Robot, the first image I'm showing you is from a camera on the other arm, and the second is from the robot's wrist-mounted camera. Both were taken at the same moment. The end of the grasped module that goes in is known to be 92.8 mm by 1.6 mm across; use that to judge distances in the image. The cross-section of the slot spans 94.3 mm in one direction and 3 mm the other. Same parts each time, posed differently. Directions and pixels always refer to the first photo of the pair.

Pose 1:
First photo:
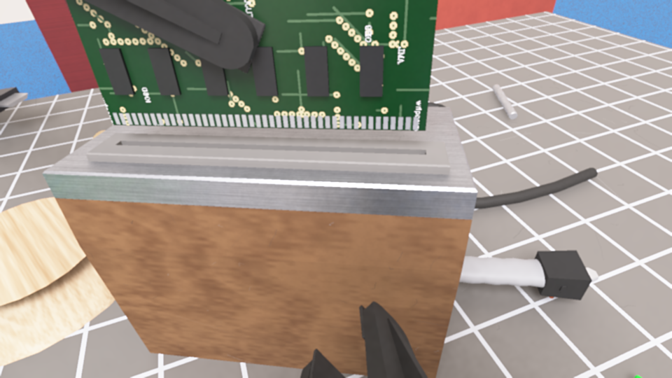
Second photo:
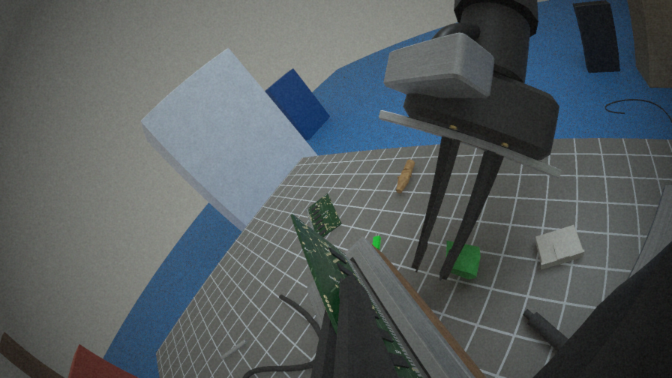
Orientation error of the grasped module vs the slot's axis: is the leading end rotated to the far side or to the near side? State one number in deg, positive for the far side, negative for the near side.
0
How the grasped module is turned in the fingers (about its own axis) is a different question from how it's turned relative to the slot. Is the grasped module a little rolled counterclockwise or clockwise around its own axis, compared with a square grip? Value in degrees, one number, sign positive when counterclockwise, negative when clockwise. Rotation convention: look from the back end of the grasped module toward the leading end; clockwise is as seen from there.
0
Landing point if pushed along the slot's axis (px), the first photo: [264, 146]

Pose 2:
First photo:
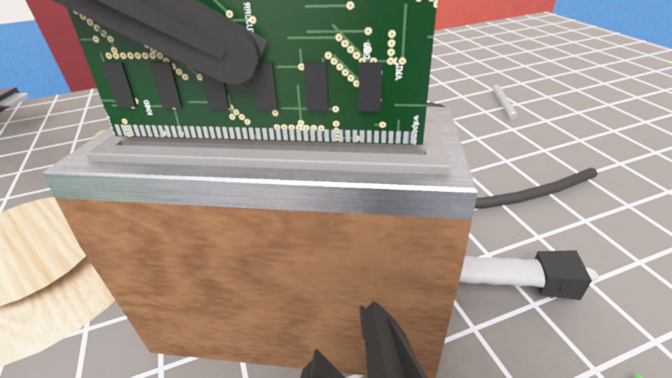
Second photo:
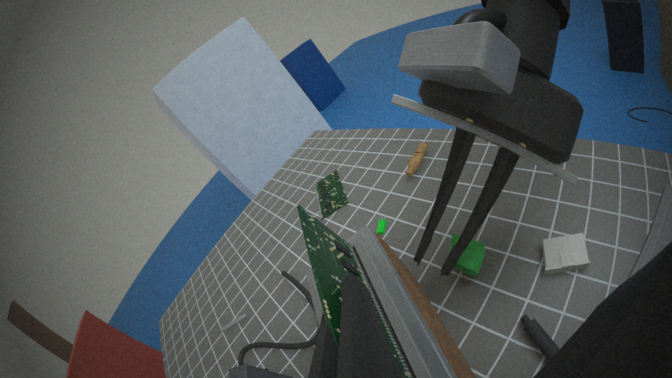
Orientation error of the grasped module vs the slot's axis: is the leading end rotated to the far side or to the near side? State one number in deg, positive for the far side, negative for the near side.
0
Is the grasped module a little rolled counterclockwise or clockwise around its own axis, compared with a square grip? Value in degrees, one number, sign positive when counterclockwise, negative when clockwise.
-7
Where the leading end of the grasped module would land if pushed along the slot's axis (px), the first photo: [262, 147]
